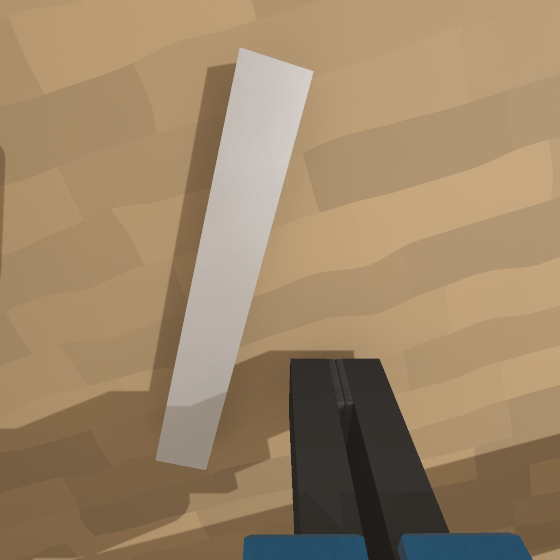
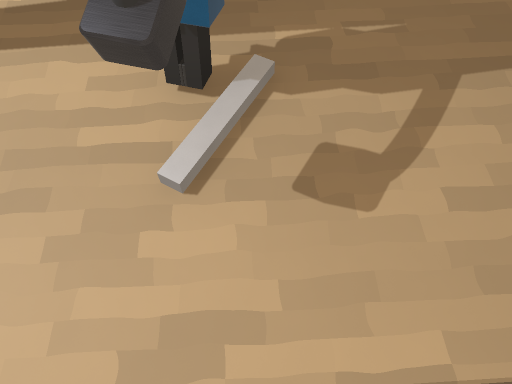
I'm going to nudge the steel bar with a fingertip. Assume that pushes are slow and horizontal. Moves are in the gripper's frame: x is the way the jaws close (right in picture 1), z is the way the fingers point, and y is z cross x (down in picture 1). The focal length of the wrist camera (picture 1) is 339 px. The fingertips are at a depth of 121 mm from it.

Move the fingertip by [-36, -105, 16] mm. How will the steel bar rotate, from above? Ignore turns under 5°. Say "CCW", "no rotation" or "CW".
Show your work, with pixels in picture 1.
The push goes from [331, 384] to [213, 27].
In picture 1, it goes mostly up.
The center of mass is at [222, 295].
The push's line passes right of the center of mass.
Pushing up, right of the center of mass, turns it counterclockwise.
Answer: CCW
